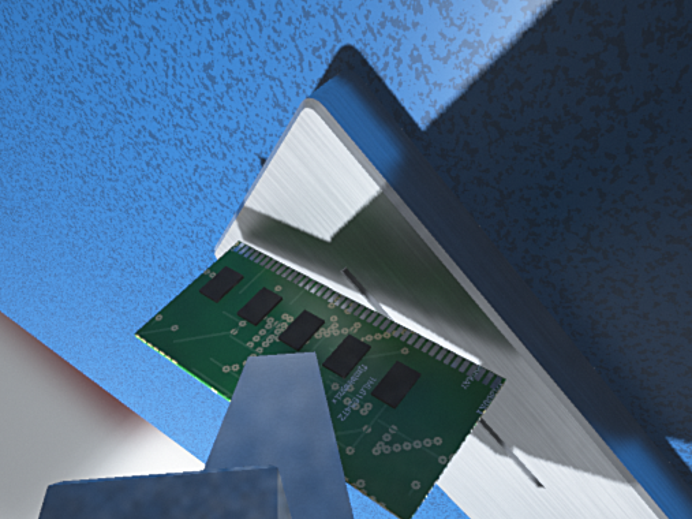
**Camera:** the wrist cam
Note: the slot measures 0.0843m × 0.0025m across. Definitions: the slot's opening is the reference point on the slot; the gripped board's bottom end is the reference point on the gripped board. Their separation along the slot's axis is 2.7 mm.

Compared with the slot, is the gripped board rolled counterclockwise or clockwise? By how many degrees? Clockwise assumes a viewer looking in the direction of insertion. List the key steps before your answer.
Across its leading end, its midline runs from x=244, y=244 to x=498, y=376
Matched to the slot, that would run from x=244, y=179 to x=454, y=409
So it's rolled about 38° counterclockwise
Answer: Counterclockwise, 38°

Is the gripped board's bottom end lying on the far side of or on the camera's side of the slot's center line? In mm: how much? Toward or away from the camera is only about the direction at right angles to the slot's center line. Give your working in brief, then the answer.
Leading end at x=357, y=303, slot at x=449, y=386
Gap along the axis ≈ 2.7 mm
Pushed straight in, it lands at x=363, y=296
Its miss has a component of 18.4 px towards the camera
Scale that way ≈ 2.08 px/mm
Offset = 18.4 / 2.08 = 8.8 mm
Answer: Camera's side, 8.8 mm

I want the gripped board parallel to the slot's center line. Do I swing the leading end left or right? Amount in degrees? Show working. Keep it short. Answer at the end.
Leading end at x=357, y=303
10 mm back along its center line: x=333, y=329
If it were straight, that would be at x=334, y=328
The difference has a component of 0.8 px left
At about 4.01 px/mm, that's 0.8 / 4.01 = 0.2 mm
Its rear end leans asin(0.2 / 10) = 1° that way, so its leading end points right
Answer: Left, 1°

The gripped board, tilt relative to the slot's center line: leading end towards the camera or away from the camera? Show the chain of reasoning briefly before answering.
Leading end at x=357, y=303
10 mm back along its center line: x=333, y=329
If it were straight, that would be at x=334, y=328
The difference has a component of 1.0 px away from the camera
At about 2.02 px/mm, that's 1.0 / 2.02 = 0.5 mm
Its rear end leans asin(0.5 / 10) = 3° that way, so its leading end points towards the camera
Answer: Towards
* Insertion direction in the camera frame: [0.58, -0.70, 0.42]
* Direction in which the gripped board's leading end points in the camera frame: [0.60, -0.71, 0.37]
